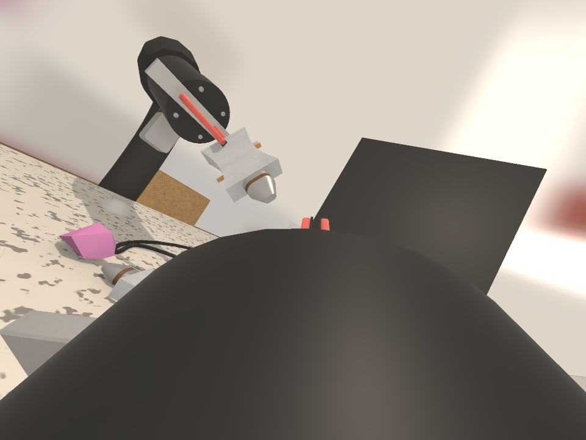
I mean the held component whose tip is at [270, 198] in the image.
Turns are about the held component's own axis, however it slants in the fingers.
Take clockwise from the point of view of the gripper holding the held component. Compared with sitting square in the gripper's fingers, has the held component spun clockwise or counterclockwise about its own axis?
Counterclockwise
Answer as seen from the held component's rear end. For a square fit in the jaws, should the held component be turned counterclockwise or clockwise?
Clockwise
